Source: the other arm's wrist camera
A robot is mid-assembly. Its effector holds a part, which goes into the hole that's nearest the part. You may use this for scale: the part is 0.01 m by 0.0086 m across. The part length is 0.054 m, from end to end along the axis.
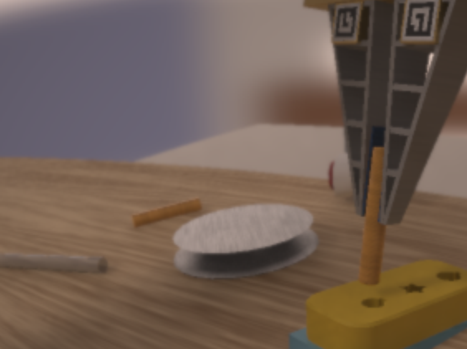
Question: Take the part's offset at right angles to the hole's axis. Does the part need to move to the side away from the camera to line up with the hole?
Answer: No

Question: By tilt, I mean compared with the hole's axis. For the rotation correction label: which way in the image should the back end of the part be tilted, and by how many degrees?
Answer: Left, 5.1°

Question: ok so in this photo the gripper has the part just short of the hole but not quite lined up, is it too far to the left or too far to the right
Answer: too far to the left

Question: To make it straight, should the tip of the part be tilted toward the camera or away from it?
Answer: The tip should be tilted 3.6° away from the camera.

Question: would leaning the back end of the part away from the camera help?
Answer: no
